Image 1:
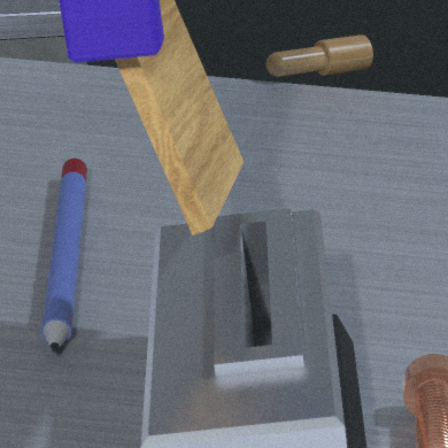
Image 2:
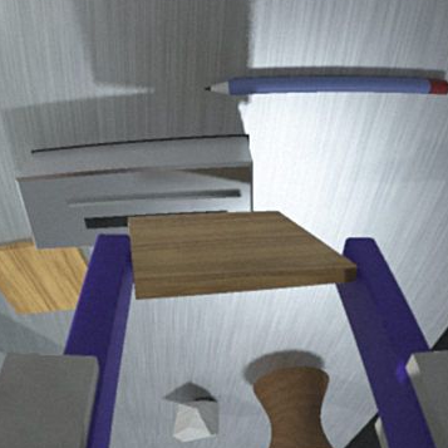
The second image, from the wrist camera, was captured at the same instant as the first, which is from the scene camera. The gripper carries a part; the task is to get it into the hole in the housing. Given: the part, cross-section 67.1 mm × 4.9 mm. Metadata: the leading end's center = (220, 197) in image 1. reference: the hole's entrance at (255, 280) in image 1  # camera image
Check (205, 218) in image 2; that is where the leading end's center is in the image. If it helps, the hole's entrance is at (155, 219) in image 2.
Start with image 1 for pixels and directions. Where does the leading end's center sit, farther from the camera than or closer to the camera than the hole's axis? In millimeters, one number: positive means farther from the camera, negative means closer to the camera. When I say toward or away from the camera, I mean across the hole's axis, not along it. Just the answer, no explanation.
24

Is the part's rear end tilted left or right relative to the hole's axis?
Left

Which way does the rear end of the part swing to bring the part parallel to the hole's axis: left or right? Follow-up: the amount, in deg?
Right, 16 deg

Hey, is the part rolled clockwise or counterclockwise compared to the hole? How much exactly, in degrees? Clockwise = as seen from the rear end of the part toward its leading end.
Clockwise, 4 deg

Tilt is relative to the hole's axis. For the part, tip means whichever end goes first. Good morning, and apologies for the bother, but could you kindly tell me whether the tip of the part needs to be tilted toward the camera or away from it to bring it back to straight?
Away

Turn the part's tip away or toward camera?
away

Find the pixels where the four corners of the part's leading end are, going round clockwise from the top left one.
(226, 169), (244, 162), (212, 228), (192, 235)

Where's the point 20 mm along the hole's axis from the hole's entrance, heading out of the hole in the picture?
(245, 203)

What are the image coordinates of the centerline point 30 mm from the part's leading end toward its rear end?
(171, 84)

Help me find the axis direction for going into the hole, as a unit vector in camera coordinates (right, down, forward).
[0.12, 0.89, 0.44]

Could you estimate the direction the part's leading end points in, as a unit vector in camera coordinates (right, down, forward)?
[0.40, 0.89, 0.23]

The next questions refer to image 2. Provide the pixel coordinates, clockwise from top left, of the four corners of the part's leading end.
(127, 217), (277, 209), (277, 220), (128, 228)

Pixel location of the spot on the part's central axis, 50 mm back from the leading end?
(233, 255)

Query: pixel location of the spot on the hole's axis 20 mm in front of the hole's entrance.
(151, 243)

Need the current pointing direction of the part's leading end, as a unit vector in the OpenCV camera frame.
[-0.15, -0.32, 0.94]

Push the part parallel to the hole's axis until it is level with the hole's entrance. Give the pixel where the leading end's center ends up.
(204, 204)

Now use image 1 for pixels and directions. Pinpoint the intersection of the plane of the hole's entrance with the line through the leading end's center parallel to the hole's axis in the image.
(226, 242)
